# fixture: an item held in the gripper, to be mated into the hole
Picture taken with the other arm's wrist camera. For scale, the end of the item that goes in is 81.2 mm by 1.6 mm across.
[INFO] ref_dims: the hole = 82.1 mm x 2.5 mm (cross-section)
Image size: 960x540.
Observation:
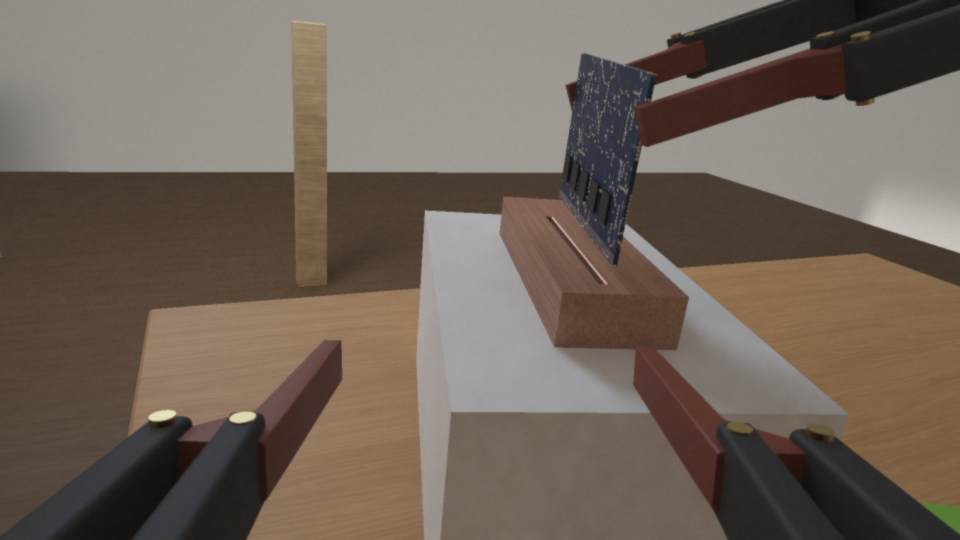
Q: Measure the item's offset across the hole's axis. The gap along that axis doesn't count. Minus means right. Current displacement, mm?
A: -3.4 mm
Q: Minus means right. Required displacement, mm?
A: 3.4 mm
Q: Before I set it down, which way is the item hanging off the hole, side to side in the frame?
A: Right
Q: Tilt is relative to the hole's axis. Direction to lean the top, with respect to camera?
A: Away from the camera.
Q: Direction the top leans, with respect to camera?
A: Toward the camera.
